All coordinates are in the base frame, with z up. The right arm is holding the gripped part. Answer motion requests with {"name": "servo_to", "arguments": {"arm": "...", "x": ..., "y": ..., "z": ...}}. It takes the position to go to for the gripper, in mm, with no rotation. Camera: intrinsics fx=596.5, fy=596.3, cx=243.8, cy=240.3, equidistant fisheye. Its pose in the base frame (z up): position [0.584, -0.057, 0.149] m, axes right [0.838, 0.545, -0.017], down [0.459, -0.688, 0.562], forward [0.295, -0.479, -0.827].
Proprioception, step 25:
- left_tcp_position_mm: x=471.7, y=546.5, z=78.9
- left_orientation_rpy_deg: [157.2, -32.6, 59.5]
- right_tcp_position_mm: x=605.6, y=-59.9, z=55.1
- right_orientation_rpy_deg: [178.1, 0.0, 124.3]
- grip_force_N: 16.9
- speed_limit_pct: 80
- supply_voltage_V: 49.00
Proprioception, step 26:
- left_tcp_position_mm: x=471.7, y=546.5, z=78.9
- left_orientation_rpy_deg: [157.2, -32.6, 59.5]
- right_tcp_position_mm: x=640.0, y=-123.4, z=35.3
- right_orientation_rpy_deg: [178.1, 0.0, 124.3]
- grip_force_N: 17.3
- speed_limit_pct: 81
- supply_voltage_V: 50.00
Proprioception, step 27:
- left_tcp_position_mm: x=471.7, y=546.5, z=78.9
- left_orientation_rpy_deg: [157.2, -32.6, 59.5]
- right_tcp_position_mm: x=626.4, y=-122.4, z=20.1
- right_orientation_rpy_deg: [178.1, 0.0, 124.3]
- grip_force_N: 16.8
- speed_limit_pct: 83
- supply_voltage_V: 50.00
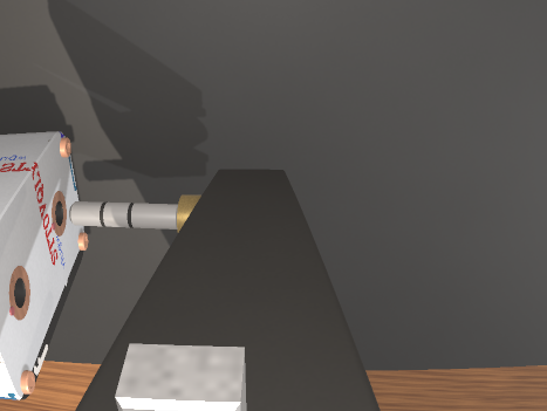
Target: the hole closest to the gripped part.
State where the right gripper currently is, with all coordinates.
x=626.4, y=-122.4, z=20.1

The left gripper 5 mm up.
{"name": "servo_to", "arguments": {"arm": "left", "x": 471.7, "y": 546.5, "z": 83.9}}
